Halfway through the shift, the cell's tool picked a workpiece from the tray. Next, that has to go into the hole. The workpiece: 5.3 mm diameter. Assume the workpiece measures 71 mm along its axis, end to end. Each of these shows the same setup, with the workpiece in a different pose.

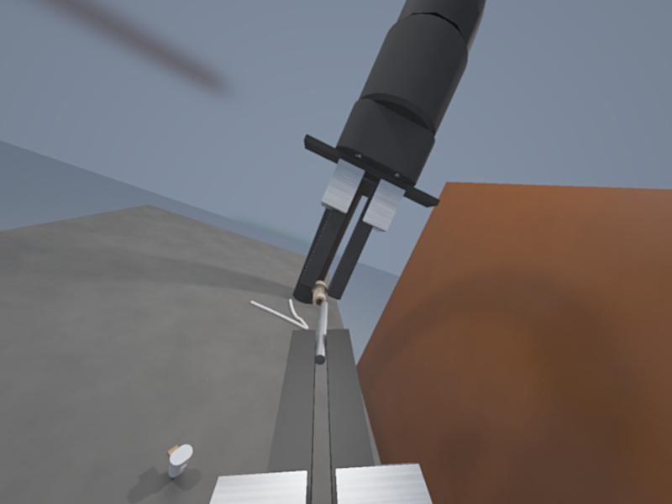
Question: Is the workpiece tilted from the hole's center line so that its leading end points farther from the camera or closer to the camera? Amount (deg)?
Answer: 0 deg
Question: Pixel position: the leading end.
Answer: (324, 304)

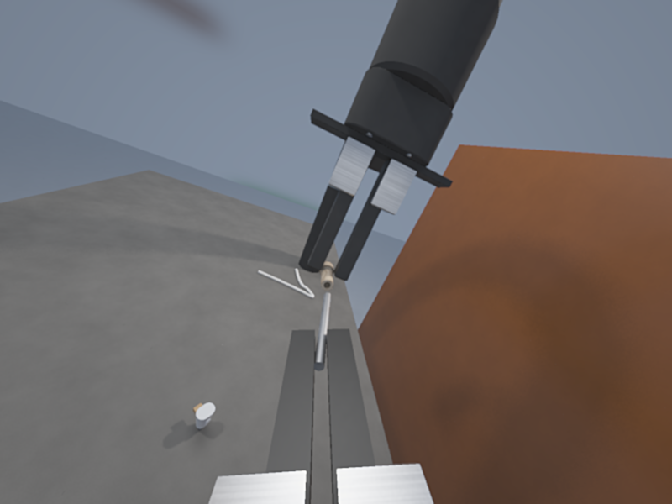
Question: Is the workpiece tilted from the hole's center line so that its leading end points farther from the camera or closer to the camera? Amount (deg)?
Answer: 0 deg
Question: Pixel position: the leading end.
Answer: (327, 295)

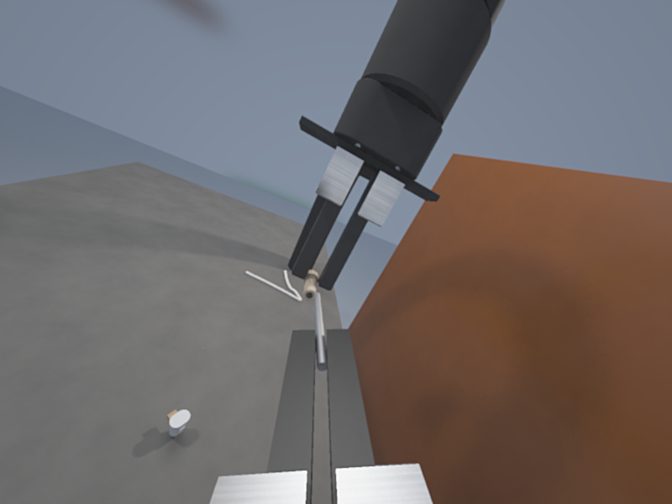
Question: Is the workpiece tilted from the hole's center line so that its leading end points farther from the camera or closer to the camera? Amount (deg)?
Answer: 0 deg
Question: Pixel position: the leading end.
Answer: (316, 295)

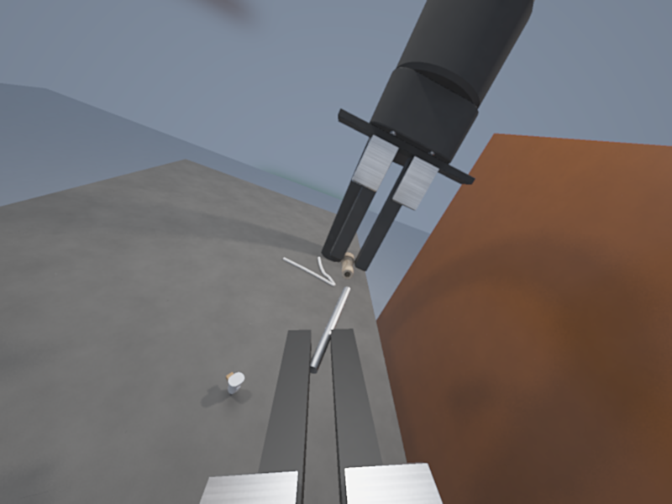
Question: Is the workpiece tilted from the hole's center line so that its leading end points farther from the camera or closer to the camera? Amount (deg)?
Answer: closer, 5 deg
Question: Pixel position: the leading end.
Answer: (347, 289)

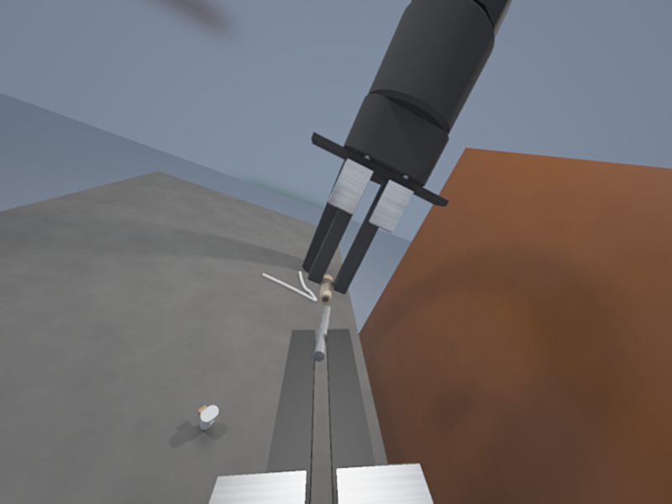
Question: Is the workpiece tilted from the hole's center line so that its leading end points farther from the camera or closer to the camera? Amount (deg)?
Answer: farther, 14 deg
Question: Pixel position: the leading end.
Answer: (327, 309)

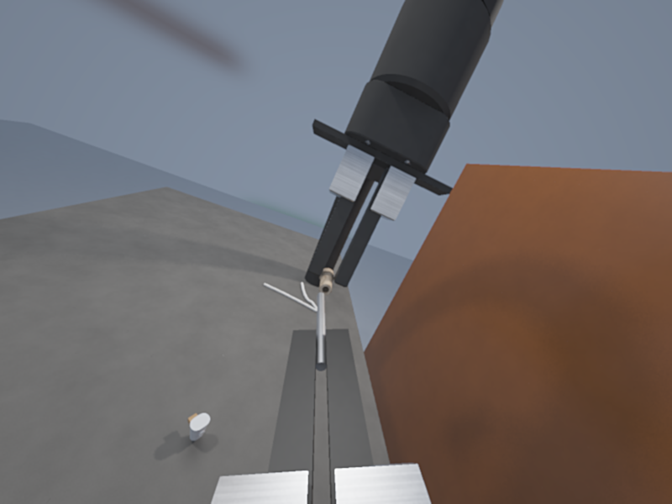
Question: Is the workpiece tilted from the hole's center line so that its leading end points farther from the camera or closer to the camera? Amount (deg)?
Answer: closer, 4 deg
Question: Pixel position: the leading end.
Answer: (320, 295)

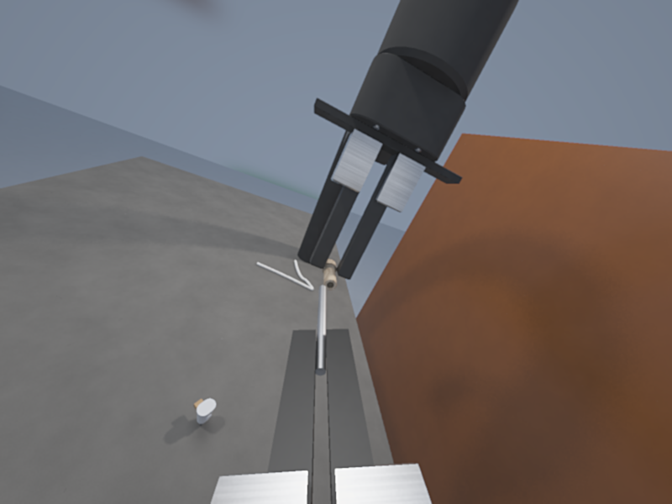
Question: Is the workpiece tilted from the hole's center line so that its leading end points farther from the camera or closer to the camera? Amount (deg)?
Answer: closer, 5 deg
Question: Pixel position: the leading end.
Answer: (322, 288)

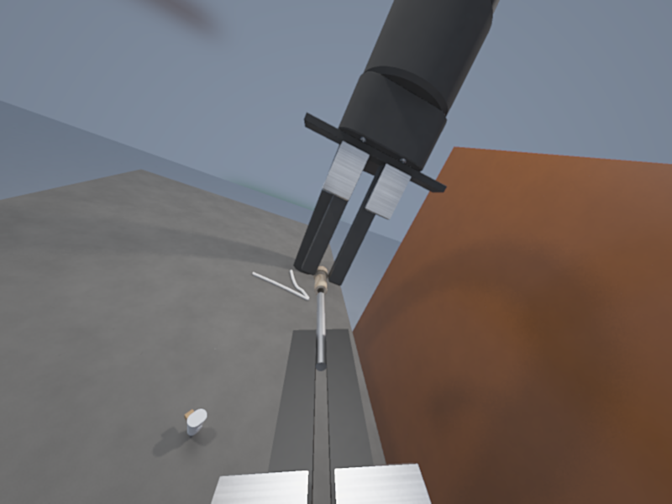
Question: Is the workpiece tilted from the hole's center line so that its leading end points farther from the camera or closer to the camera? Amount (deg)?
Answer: 0 deg
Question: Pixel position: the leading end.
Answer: (320, 295)
